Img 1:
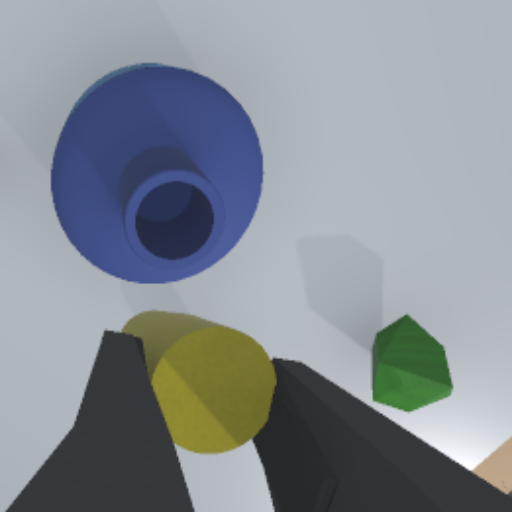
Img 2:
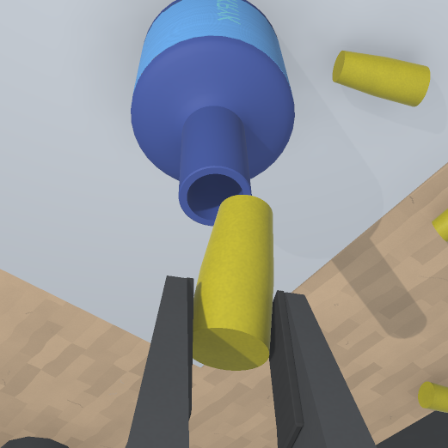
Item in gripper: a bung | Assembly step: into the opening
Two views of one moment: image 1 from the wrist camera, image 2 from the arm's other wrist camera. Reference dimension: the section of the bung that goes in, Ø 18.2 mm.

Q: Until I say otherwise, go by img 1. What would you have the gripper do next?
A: Tilt the bung's back end 12° to the left and 9° away from the viewer, pivoting on its tip. Move the bung 12 mm to the right and 15 mm toward the viewer. Then push it straight in.
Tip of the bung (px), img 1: (152, 345)
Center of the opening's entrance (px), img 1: (174, 221)
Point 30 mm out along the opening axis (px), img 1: (189, 255)
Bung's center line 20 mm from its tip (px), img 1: (177, 364)
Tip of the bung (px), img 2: (245, 213)
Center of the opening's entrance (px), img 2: (215, 197)
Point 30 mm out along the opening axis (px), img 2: (216, 257)
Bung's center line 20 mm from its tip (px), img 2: (237, 274)
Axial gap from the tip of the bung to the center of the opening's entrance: 33 mm
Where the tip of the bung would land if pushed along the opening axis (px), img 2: (239, 150)
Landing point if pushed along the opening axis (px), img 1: (142, 294)
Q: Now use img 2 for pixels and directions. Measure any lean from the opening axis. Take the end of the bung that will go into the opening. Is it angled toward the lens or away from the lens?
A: Toward the lens
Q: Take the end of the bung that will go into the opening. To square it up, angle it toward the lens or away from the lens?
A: Away from the lens
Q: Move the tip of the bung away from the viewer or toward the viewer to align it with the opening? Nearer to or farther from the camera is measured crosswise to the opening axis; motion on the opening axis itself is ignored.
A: Away
